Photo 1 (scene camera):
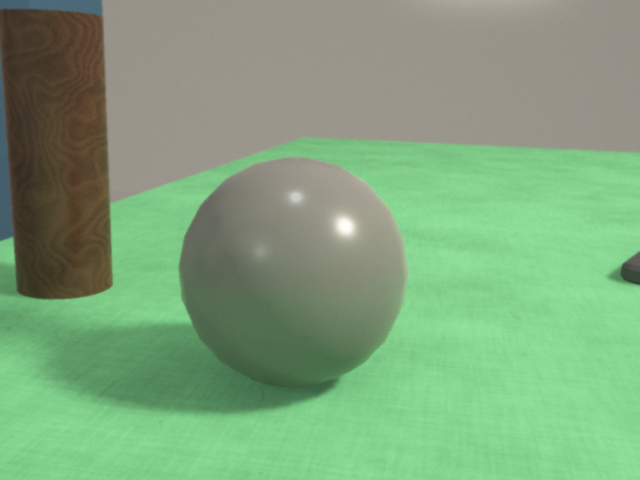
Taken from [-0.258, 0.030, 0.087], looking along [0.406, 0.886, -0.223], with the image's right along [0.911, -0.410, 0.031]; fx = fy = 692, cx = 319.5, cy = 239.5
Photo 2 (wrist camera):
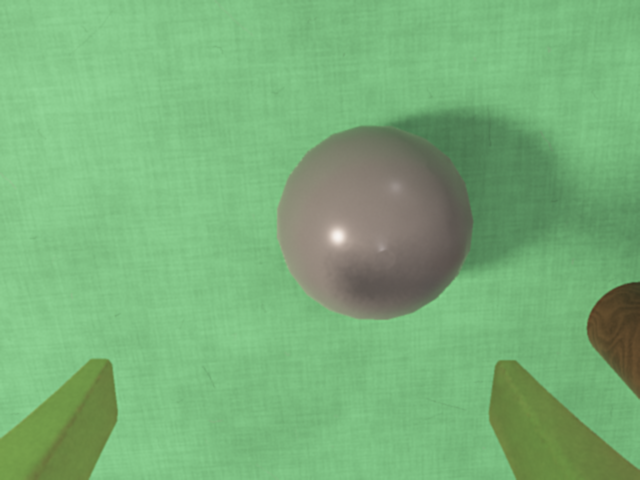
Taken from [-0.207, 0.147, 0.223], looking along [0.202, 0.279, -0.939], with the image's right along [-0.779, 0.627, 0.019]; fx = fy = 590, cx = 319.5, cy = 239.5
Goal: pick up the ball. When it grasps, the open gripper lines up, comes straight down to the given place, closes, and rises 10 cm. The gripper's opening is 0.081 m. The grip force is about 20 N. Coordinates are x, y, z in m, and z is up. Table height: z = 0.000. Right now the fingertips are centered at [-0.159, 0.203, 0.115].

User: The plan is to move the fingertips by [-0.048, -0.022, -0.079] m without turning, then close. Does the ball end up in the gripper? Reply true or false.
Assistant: false
